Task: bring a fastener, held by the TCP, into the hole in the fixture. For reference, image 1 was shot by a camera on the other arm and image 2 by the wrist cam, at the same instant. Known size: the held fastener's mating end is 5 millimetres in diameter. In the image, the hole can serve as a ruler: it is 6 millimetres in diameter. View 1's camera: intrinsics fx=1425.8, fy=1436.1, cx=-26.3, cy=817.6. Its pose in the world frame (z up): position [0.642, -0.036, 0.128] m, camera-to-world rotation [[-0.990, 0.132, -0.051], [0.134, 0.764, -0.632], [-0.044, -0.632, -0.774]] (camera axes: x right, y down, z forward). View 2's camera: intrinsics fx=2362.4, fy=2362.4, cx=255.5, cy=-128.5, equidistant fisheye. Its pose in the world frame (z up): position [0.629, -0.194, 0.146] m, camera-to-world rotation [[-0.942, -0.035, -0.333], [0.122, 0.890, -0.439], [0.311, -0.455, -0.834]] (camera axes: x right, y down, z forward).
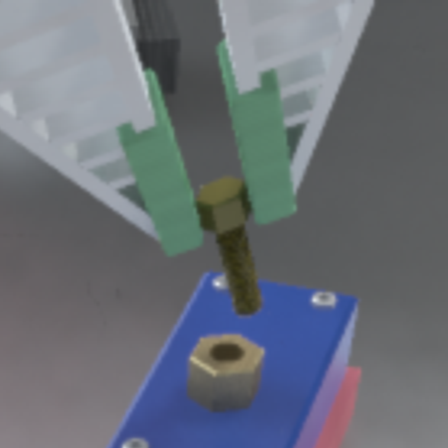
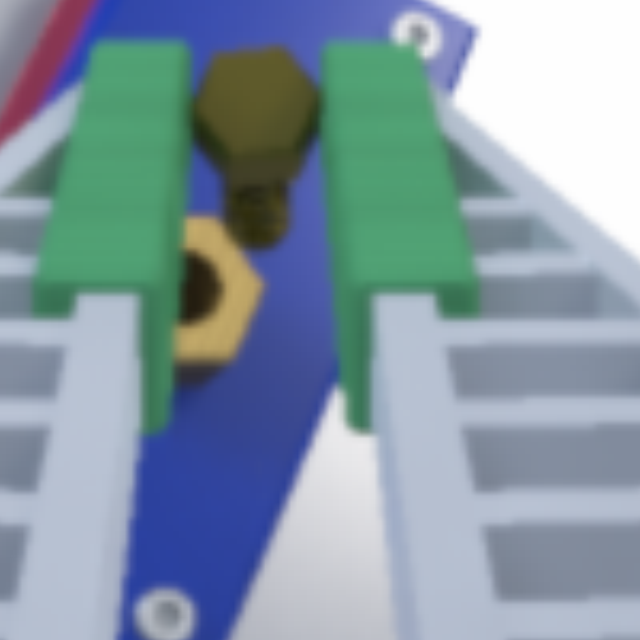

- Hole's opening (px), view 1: (226, 352)
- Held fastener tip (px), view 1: (249, 308)
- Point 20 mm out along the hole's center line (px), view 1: (238, 240)
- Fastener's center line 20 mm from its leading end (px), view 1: (221, 199)
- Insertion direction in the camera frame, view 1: [0.04, 0.63, 0.77]
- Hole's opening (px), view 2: (184, 286)
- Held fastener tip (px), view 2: (256, 222)
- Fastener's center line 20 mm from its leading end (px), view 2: (256, 109)
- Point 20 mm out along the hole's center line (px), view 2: (271, 194)
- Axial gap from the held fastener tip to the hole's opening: 6 mm
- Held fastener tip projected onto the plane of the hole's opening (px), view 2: (230, 248)
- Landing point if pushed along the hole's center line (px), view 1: (245, 340)
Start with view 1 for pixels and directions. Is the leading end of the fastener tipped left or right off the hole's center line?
Right
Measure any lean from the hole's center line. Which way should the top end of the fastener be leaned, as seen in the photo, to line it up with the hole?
Right
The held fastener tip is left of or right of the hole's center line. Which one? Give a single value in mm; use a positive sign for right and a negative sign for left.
3
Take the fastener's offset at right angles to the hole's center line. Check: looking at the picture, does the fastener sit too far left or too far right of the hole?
Too far right
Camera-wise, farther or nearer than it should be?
Farther
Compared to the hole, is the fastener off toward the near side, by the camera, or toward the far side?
Toward the far side, 4 mm.
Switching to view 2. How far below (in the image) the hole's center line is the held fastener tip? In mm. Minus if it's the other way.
-3
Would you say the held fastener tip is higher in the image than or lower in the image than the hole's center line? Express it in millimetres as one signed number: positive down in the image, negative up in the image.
-3
